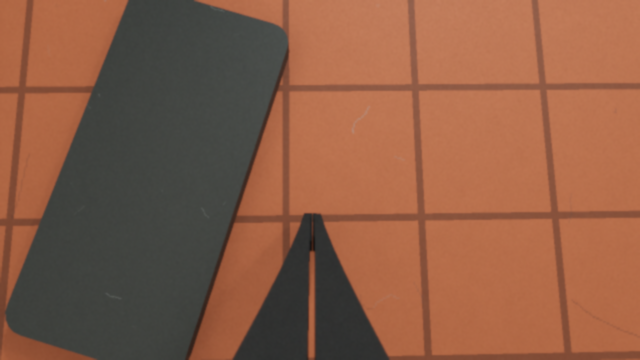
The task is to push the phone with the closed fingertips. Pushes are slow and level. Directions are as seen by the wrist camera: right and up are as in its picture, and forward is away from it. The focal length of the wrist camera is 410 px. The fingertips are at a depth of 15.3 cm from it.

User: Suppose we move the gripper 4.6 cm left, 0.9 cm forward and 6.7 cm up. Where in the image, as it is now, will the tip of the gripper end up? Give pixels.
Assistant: (196, 46)

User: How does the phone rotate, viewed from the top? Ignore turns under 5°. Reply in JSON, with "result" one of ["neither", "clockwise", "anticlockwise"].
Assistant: {"result": "anticlockwise"}

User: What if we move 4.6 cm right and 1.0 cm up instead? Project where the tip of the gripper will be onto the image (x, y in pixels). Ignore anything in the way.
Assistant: (436, 191)

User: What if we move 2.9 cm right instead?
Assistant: (391, 218)

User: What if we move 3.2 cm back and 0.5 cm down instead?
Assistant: (310, 243)

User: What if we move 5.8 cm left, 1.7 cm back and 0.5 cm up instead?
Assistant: (138, 206)

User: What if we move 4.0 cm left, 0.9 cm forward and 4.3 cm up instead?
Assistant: (211, 106)
